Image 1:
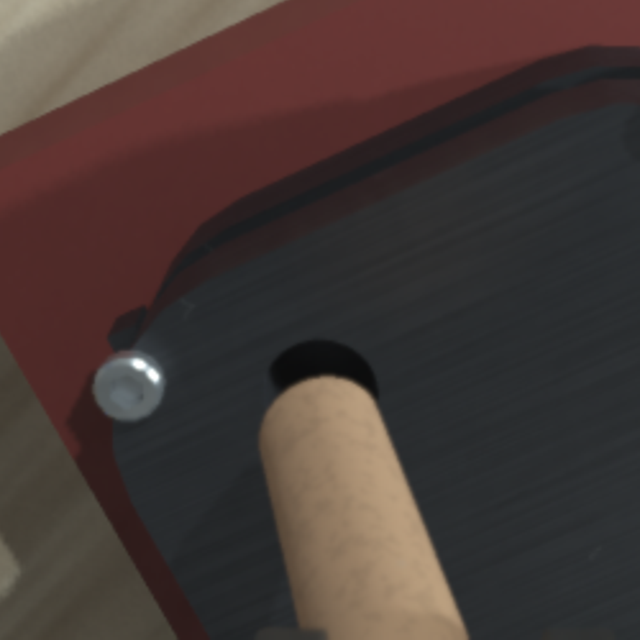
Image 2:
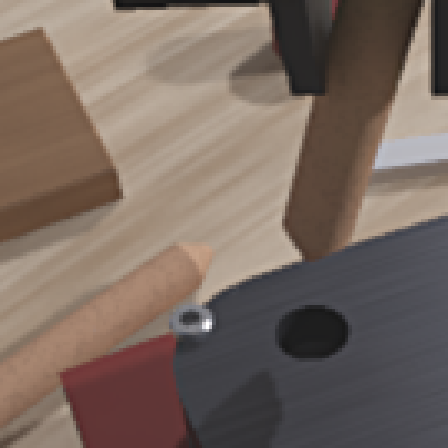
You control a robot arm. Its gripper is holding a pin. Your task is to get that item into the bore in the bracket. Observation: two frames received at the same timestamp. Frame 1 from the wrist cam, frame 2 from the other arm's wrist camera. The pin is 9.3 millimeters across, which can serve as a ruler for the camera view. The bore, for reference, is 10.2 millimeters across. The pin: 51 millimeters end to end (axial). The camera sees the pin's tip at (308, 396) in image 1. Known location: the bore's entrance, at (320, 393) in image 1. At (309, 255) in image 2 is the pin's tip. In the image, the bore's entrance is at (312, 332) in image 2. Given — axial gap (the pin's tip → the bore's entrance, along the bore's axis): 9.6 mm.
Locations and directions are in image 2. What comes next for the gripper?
Swing the pin's tail end 14° left and 3° to the far side, pivoting on its tip. Shift the pin 0.6 mm left and 5.0 mm to the near side. Then push it straight in.
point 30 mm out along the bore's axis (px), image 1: (282, 626)
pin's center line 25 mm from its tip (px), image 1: (372, 601)
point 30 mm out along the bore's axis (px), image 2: (296, 164)
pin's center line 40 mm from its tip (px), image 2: (376, 17)
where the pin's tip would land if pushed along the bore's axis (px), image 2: (314, 305)
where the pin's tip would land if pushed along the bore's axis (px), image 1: (319, 339)
